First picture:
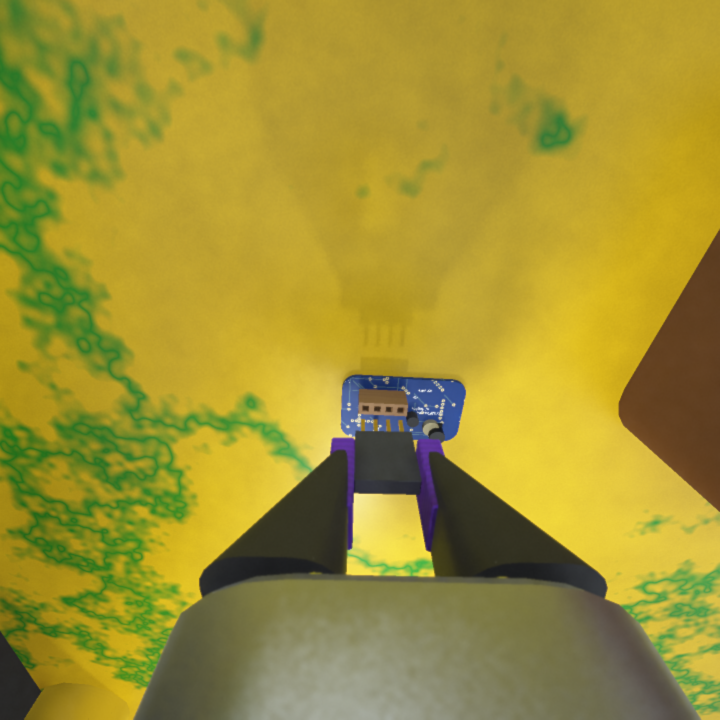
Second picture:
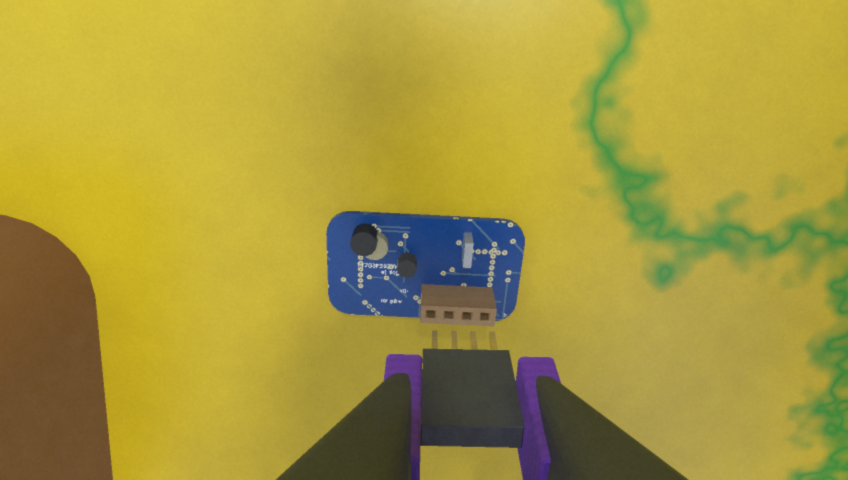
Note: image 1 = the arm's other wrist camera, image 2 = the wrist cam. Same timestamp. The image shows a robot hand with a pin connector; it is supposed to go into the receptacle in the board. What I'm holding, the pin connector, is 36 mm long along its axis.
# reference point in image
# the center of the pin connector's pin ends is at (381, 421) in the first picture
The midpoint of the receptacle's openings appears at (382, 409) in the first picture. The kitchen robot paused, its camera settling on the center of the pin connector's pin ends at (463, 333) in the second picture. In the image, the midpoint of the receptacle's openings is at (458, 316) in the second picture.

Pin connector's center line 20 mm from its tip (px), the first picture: (384, 453)
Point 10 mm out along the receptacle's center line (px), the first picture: (384, 423)
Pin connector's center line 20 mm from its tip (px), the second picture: (467, 383)
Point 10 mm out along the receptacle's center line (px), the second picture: (459, 337)
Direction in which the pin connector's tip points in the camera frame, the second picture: [0.01, -0.44, 0.90]
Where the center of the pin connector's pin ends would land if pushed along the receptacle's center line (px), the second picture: (461, 315)
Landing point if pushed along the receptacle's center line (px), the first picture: (380, 409)

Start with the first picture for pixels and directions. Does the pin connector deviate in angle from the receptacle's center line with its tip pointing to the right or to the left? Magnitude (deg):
0.0°

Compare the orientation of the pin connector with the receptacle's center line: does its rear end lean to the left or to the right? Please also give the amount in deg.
0.0°

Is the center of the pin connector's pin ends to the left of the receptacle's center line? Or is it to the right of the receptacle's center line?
Left

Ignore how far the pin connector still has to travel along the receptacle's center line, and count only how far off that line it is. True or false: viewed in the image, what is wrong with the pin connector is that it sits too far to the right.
False

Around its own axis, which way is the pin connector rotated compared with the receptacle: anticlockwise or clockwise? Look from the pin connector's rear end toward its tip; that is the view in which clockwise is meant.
Anticlockwise

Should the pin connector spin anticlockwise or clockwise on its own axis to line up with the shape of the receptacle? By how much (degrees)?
Clockwise, 2.0°
